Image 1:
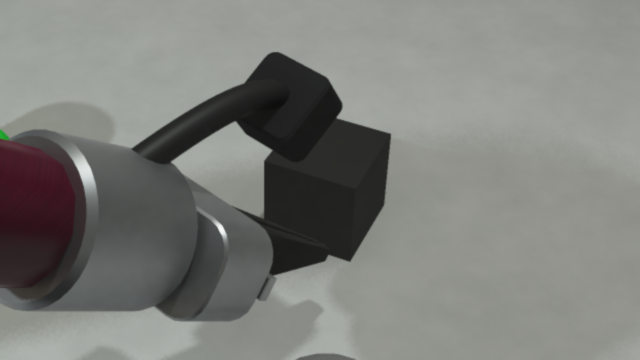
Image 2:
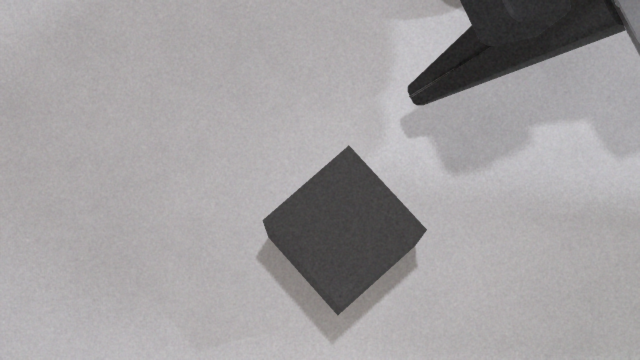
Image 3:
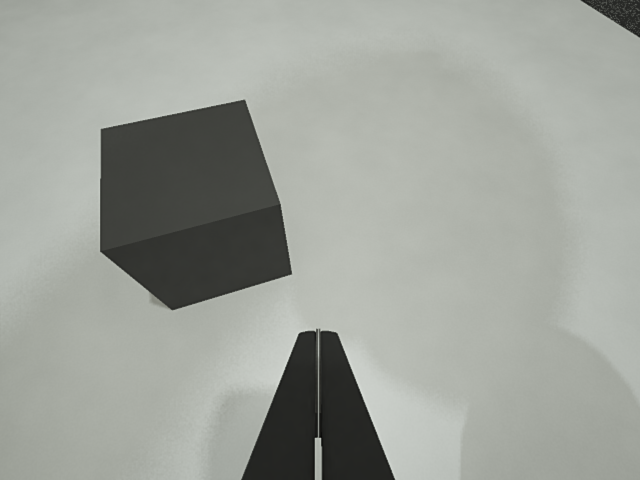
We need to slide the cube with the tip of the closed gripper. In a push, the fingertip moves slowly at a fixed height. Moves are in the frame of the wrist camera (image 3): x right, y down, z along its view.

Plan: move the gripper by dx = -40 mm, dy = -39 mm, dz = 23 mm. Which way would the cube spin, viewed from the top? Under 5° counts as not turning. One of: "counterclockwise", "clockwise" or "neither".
neither

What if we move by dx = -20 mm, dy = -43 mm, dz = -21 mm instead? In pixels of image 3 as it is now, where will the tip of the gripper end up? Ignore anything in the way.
(236, 191)

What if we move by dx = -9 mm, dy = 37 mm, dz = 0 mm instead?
(288, 455)

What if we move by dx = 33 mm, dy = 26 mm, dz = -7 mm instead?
(431, 435)

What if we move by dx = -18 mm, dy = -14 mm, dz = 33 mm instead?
(275, 280)

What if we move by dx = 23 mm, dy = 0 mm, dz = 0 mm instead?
(391, 339)

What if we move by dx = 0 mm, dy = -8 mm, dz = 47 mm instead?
(318, 291)
